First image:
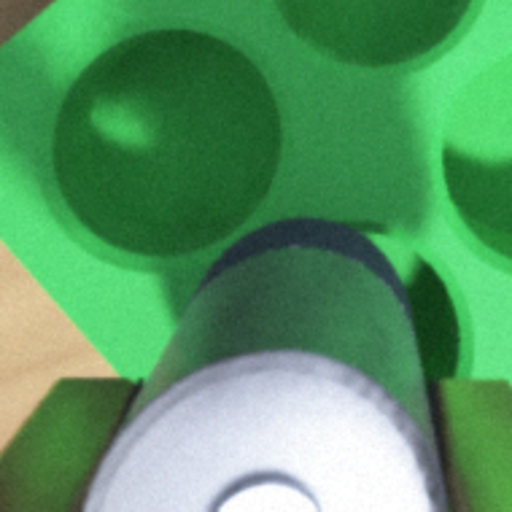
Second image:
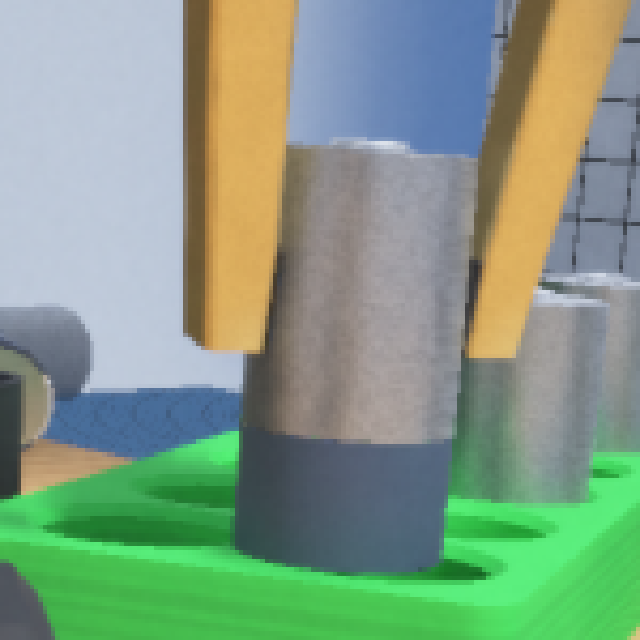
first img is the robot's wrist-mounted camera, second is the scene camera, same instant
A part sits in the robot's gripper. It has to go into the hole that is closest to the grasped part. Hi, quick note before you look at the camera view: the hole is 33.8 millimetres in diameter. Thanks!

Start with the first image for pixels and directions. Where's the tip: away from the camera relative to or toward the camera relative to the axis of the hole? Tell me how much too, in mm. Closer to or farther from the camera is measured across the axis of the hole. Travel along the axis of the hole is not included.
toward, 2.7 mm
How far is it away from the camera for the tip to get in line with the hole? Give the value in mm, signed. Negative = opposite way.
2.7
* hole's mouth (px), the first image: [349, 351]
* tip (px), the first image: [300, 331]
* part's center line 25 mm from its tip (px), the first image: [290, 394]
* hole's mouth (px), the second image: [387, 557]
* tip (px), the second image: [336, 553]
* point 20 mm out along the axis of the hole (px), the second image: [398, 429]
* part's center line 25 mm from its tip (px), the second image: [349, 393]
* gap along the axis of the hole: 0.2 mm
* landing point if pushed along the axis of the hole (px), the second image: [336, 554]
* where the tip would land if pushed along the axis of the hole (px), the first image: [300, 330]
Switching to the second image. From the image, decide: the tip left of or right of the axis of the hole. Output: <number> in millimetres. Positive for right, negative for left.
-7.9
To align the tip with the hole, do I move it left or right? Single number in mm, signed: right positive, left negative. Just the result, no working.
7.9
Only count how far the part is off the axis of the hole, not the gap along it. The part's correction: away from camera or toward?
Away from the camera.
